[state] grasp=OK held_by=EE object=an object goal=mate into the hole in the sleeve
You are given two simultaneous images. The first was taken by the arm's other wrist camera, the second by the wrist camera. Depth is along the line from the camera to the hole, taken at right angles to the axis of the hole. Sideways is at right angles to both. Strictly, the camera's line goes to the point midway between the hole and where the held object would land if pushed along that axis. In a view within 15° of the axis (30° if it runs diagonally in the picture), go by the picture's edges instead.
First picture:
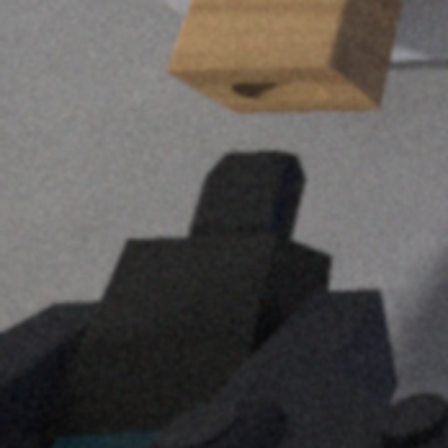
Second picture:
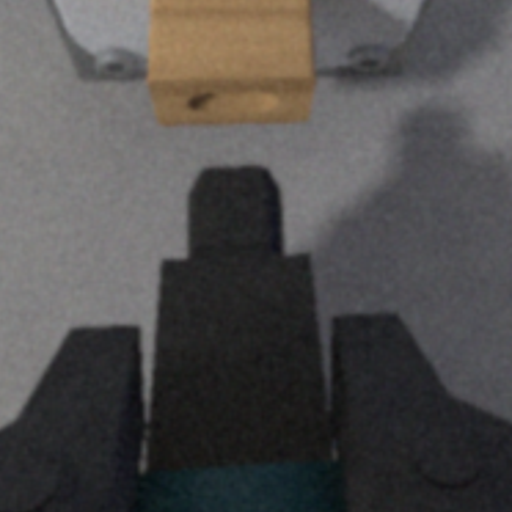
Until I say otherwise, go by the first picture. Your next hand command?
It's lined up and straight, so push it straight in.
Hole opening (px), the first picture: (280, 91)
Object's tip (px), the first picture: (262, 156)
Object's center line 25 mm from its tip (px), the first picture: (194, 402)
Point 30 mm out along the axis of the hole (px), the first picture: (203, 370)
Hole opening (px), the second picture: (233, 102)
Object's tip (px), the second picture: (234, 171)
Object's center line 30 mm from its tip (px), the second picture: (241, 494)
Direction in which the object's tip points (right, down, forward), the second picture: [-0.06, -0.90, 0.43]
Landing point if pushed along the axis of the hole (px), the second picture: (233, 102)
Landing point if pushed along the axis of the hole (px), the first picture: (280, 91)
